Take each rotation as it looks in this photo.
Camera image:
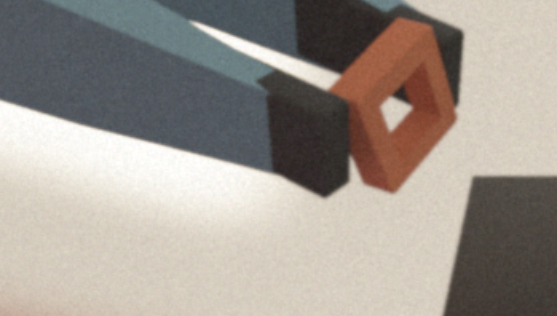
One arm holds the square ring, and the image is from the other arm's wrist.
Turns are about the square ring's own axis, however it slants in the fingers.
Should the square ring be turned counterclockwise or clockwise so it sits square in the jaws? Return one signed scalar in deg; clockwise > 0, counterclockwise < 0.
15

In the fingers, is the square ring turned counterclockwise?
Yes
